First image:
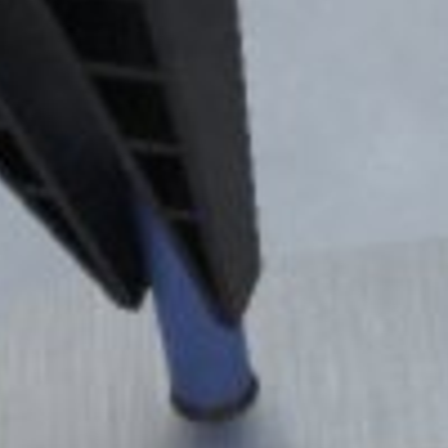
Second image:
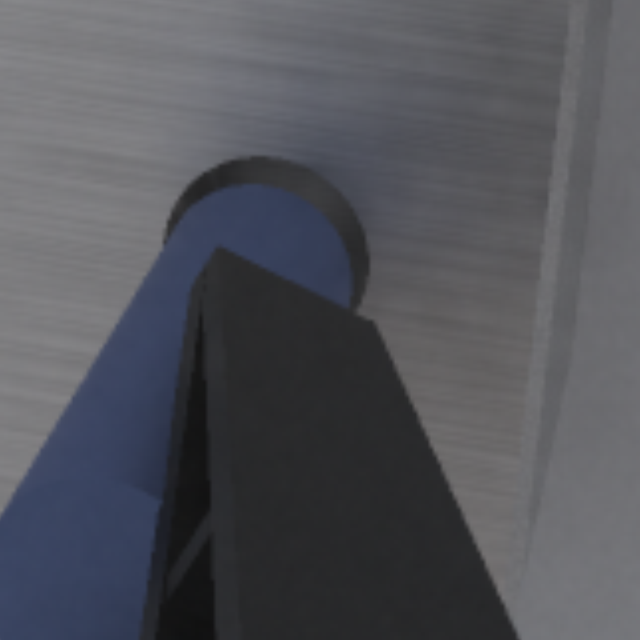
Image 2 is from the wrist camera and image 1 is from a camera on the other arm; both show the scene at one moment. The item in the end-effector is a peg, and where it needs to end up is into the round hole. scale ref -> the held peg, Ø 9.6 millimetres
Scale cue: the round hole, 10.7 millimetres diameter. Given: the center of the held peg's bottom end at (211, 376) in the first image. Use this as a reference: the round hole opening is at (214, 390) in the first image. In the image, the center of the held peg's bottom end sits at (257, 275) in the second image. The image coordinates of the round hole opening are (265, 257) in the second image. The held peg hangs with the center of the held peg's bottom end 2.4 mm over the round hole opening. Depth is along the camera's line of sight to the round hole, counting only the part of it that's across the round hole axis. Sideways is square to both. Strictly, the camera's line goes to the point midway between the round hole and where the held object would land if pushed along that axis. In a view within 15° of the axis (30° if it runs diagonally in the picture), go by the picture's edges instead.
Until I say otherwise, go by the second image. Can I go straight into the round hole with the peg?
Yes. It's lined up and straight, so guide it straight in.
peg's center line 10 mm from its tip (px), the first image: (199, 316)
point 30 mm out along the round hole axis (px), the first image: (178, 202)
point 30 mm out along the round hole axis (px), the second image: (134, 514)
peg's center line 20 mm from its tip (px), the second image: (173, 440)
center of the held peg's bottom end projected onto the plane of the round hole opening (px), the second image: (266, 258)
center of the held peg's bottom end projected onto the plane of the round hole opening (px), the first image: (213, 390)
